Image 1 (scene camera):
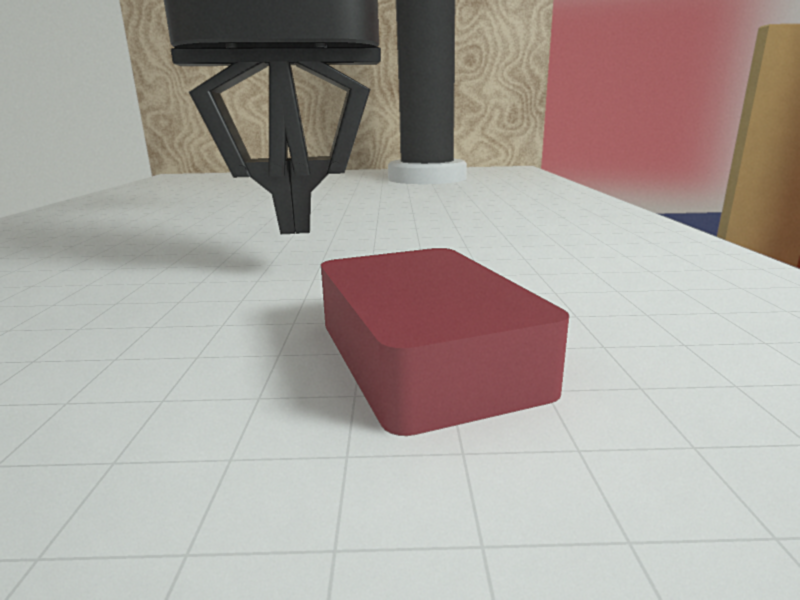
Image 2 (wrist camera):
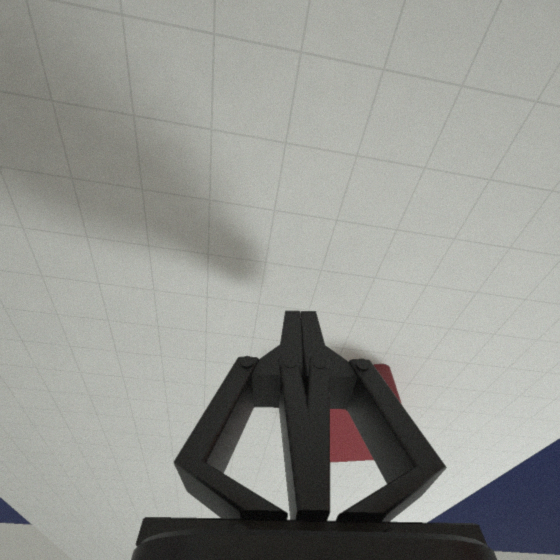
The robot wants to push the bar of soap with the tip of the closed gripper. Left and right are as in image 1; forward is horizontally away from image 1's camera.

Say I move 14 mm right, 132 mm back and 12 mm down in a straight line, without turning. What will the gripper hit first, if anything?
Nothing
